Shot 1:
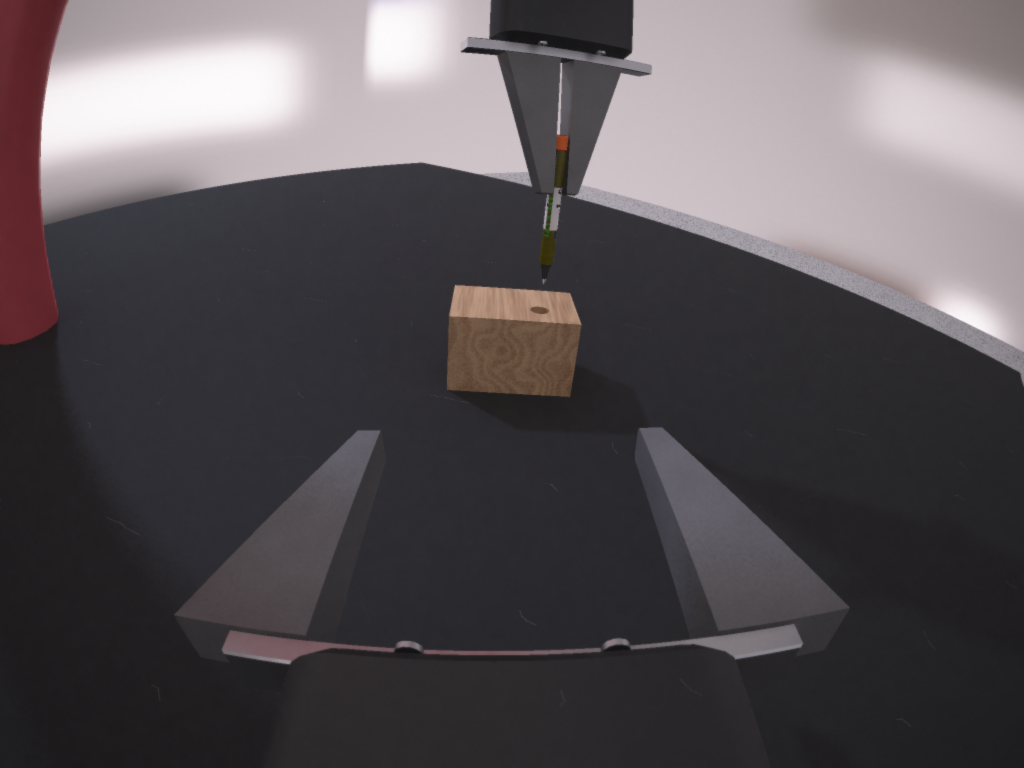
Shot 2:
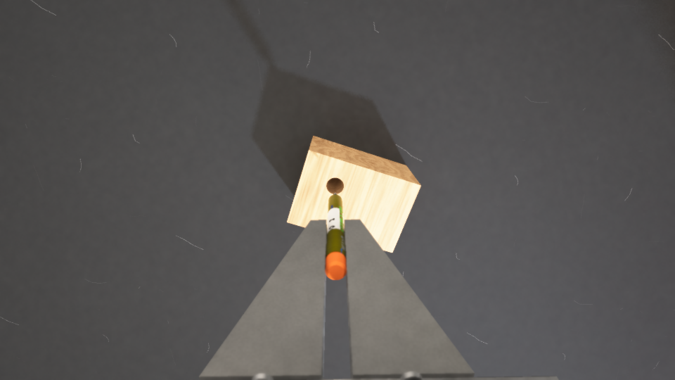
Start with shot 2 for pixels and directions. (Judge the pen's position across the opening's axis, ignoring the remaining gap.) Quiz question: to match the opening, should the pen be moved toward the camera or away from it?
Away from it
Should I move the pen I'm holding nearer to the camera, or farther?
I should move it farther.
